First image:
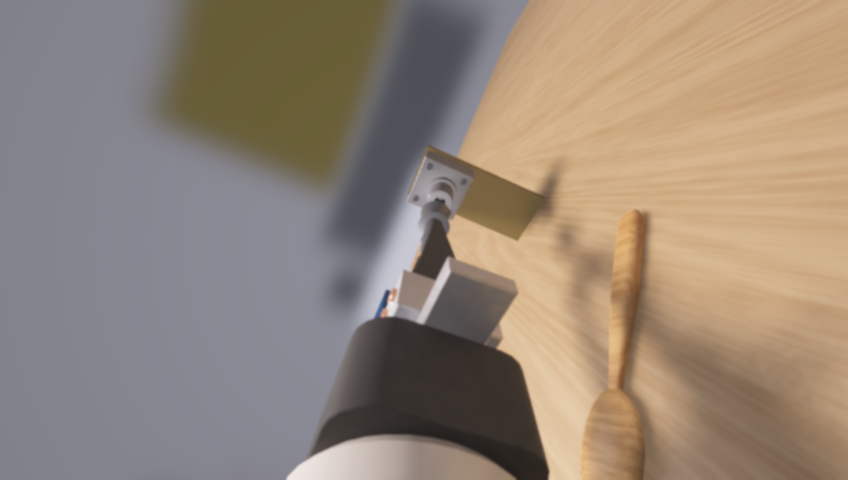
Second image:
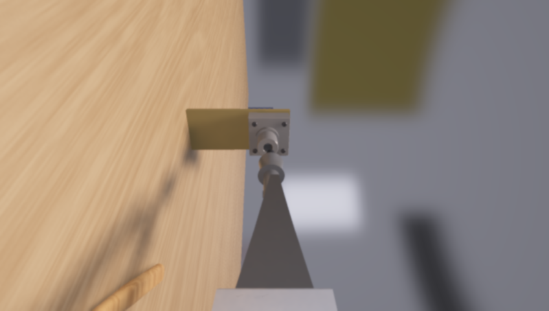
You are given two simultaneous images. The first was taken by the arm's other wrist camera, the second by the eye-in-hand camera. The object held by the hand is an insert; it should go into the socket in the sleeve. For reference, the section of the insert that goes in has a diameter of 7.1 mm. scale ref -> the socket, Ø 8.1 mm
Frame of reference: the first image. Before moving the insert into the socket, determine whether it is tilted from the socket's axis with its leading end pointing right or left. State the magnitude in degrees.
left, 2°
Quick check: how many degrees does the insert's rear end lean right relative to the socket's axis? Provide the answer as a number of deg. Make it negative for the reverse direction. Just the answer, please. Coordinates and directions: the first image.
+2
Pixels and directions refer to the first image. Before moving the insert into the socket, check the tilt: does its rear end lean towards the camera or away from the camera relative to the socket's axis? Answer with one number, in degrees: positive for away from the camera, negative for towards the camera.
-1
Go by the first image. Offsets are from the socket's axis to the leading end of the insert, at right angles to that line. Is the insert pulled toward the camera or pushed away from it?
pulled
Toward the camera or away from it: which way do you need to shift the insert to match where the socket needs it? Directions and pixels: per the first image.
Away
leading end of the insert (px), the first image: (436, 204)
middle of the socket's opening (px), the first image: (439, 202)
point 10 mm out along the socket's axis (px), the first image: (438, 208)
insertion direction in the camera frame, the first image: [0.12, -0.48, 0.87]
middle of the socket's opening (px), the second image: (267, 148)
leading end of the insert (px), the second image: (270, 153)
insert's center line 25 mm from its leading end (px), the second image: (271, 169)
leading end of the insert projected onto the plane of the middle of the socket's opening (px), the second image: (270, 149)
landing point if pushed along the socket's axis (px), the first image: (437, 200)
